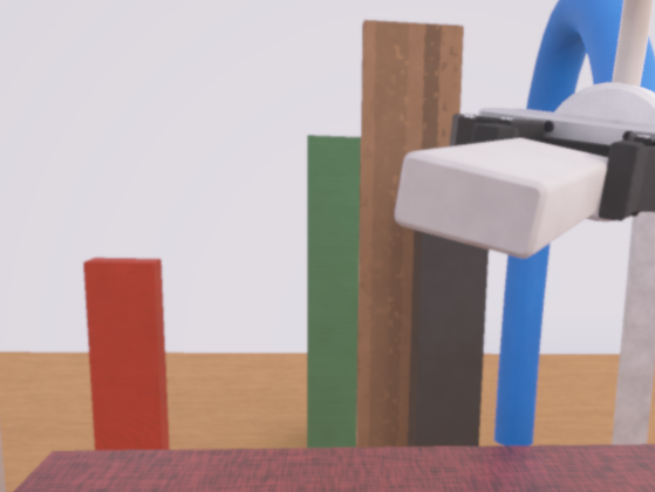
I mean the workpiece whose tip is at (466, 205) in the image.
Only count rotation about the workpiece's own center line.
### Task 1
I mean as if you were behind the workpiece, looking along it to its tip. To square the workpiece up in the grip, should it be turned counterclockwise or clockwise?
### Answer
clockwise
